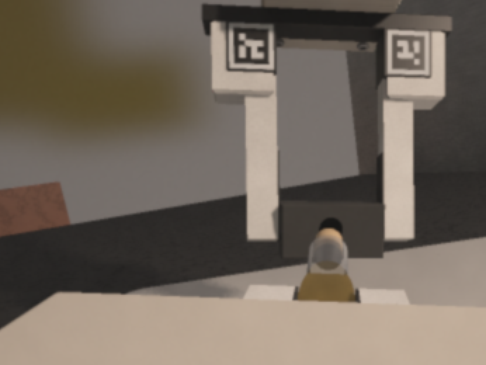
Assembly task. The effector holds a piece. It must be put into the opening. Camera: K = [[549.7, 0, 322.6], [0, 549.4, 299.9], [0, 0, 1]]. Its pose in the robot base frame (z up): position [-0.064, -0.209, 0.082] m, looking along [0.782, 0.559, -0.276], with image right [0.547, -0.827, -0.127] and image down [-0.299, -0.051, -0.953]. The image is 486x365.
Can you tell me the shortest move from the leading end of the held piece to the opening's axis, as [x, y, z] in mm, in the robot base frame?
[2.9, -3.4, -0.5]
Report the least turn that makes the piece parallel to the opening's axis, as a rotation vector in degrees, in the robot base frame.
[-9, 11, 10]
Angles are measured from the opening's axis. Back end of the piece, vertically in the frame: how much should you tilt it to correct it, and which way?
15°, up
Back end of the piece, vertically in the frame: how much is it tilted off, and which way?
15°, down
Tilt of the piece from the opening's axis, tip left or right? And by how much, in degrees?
right, 8°
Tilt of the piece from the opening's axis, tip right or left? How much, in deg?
right, 8°
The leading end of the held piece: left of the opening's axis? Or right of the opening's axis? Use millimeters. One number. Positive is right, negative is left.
-4.5
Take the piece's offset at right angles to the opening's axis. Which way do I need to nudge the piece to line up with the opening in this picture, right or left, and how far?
Right, 4.5 mm
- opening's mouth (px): [331, 229]
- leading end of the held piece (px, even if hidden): [328, 241]
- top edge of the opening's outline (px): [331, 217]
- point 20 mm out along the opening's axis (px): [339, 237]
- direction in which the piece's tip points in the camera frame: [0.02, -0.49, 0.87]
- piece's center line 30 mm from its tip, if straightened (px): [344, 257]
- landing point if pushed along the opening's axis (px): [318, 230]
